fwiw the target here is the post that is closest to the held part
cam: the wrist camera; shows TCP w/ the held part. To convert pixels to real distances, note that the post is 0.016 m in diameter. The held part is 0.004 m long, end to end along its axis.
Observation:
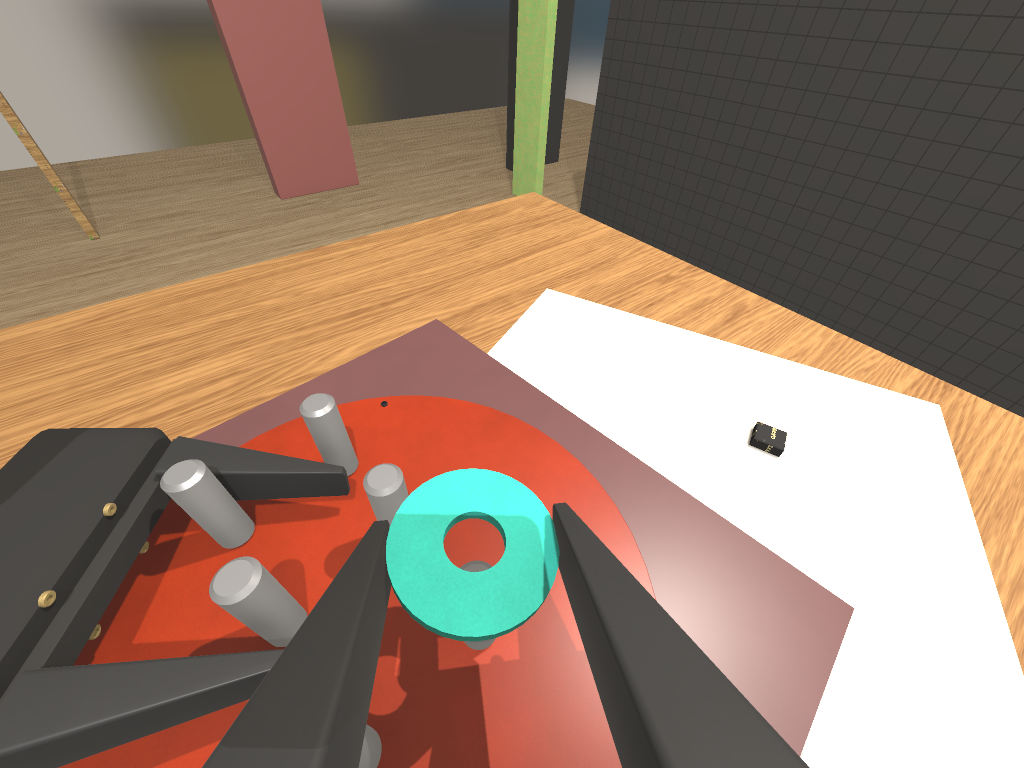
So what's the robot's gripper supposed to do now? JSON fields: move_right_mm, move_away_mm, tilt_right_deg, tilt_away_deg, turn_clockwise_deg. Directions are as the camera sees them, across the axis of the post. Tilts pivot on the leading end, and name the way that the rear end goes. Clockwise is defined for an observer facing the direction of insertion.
{"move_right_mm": -0.1, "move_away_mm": -2.4, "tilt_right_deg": -6, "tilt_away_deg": 0, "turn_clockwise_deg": 0}
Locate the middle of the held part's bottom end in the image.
(473, 546)
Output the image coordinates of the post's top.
(476, 581)
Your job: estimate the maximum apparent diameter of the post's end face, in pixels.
37
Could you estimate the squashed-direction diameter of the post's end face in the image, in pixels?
35
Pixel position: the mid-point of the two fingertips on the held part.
(473, 533)
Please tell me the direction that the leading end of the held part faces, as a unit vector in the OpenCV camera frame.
[-0.13, 0.71, 0.69]
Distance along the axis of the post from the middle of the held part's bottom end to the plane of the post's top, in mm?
21.1 mm
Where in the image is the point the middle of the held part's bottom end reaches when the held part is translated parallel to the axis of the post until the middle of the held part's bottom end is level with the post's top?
(475, 574)
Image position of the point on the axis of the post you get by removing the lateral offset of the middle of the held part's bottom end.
(474, 554)
